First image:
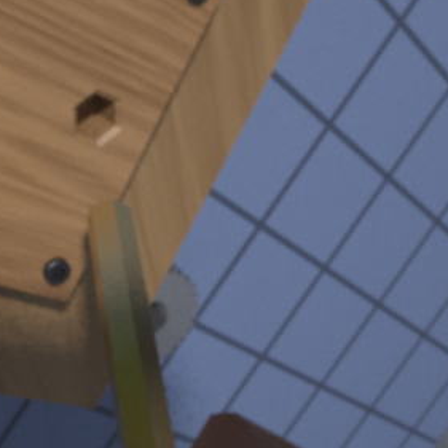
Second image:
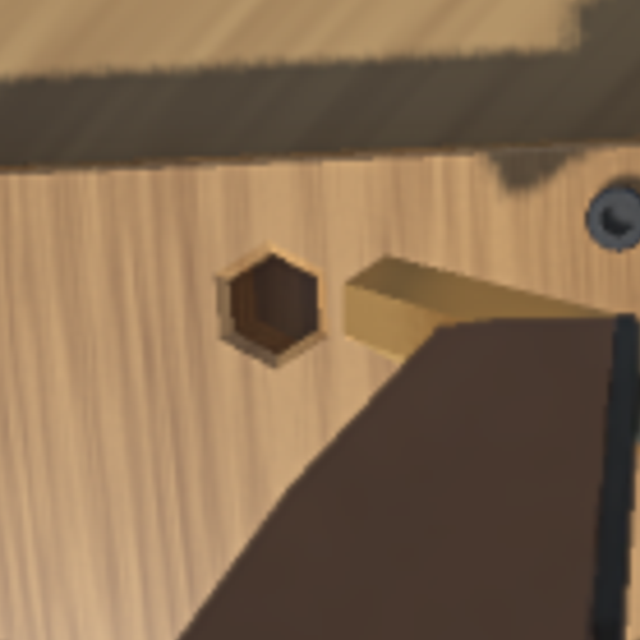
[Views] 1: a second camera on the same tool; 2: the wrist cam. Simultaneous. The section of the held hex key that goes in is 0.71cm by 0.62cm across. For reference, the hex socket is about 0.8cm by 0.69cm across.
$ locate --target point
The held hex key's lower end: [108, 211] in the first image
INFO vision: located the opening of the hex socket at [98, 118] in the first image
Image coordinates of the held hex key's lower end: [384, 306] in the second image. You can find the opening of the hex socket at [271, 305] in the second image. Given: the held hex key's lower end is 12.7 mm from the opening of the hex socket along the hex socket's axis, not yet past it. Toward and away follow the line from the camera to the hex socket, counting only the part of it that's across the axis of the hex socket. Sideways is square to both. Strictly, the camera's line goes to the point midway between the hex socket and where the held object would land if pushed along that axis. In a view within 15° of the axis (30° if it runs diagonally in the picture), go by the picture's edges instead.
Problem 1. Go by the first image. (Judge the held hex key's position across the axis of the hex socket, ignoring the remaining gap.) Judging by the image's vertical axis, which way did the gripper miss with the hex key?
Down
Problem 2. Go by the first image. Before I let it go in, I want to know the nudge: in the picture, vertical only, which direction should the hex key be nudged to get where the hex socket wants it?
Up
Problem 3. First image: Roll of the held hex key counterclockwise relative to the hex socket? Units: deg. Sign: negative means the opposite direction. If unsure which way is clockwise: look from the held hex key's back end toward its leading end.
-3
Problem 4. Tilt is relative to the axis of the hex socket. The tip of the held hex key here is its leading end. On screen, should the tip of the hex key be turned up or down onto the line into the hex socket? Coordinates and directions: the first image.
down
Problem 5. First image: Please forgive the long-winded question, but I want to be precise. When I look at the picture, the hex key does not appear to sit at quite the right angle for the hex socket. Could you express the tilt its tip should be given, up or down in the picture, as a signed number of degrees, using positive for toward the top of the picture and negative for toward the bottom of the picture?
-30°
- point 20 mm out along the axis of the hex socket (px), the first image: [159, 161]
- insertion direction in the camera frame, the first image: [-0.50, -0.41, 0.77]
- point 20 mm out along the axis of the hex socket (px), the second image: [202, 342]
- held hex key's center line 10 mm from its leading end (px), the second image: [439, 323]
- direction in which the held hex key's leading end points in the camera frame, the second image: [-0.52, 0.00, 0.86]
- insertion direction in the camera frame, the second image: [0.00, 0.00, 1.00]
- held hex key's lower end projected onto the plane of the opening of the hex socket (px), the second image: [414, 285]
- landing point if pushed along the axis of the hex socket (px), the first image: [74, 181]
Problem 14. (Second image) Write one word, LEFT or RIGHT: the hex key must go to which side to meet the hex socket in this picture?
LEFT
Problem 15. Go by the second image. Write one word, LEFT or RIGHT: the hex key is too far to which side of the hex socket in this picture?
RIGHT
